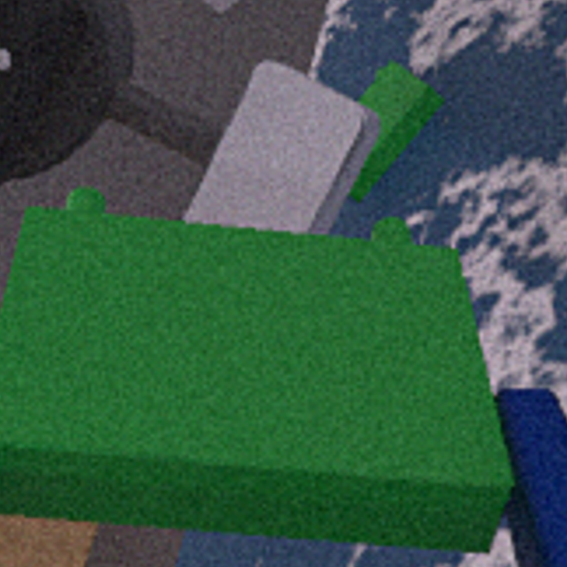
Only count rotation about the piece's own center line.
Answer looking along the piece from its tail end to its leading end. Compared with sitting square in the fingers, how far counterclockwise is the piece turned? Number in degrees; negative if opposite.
-7
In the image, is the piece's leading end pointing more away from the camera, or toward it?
Away
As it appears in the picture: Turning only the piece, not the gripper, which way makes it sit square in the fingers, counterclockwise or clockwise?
Counterclockwise
